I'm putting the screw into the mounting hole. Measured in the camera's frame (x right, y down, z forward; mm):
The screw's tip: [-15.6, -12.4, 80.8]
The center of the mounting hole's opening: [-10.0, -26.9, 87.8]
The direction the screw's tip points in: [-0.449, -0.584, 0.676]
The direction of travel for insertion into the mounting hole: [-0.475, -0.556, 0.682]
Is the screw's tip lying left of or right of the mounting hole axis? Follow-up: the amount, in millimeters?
left, 11.8 mm
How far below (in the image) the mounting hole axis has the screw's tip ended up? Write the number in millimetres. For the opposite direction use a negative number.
6.9
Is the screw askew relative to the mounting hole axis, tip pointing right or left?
right
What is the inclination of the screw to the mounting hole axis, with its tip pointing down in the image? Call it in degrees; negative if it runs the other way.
-1
